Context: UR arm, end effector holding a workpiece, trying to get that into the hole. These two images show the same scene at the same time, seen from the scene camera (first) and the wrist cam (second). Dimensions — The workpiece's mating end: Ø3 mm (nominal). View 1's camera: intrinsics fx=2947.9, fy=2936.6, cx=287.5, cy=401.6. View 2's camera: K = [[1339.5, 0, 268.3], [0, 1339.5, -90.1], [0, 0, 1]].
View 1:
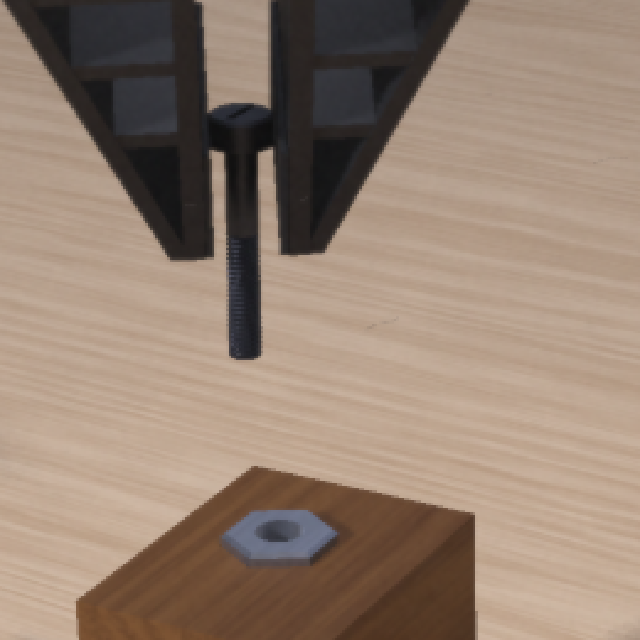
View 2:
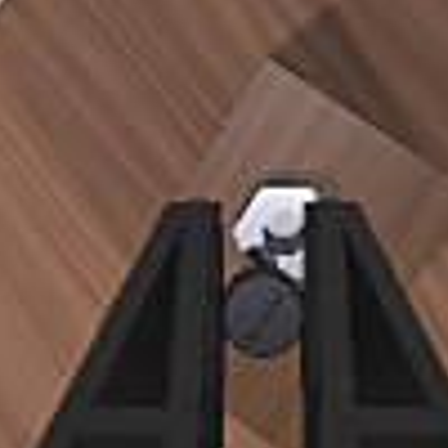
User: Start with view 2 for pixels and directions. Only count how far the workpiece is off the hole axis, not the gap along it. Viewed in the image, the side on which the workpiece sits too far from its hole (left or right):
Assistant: Left

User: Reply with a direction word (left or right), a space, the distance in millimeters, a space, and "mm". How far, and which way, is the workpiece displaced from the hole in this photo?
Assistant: left 2.4 mm

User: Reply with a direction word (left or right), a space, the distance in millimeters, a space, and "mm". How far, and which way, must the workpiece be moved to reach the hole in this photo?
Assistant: right 2.4 mm
